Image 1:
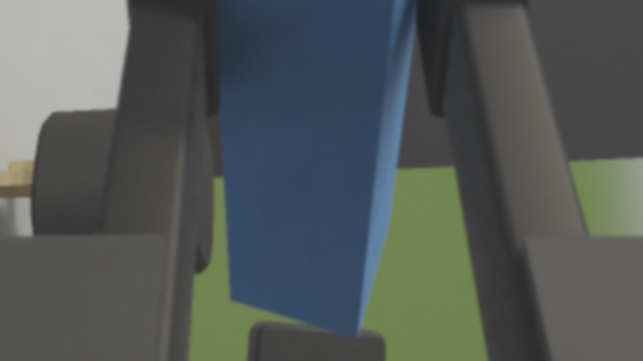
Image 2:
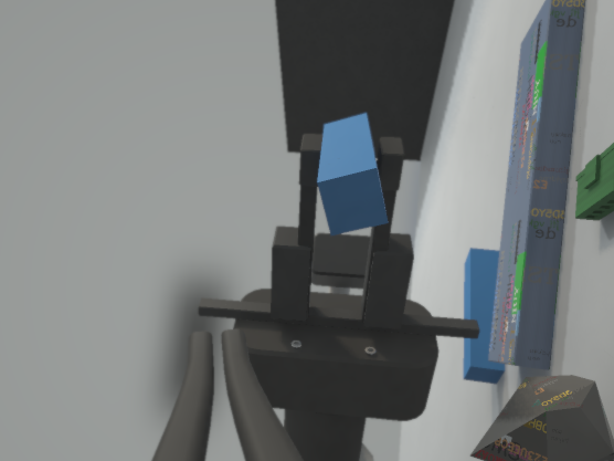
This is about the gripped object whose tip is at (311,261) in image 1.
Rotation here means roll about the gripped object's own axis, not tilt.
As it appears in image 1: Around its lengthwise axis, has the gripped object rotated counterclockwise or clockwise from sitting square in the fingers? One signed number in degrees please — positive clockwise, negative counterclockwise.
18
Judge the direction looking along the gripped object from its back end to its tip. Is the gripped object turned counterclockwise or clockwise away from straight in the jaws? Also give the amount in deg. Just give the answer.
Clockwise, 18 degrees
